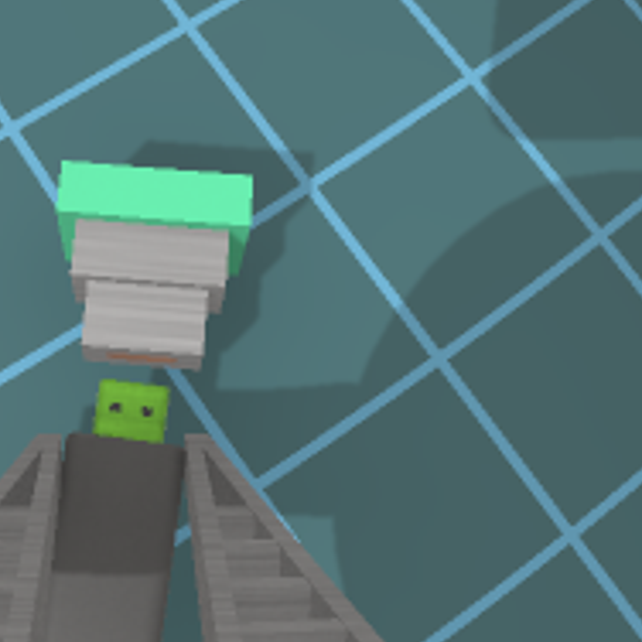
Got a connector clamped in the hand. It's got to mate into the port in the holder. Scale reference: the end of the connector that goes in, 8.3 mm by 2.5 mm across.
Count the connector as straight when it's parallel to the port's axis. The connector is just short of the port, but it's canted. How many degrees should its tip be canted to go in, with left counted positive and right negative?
+3°
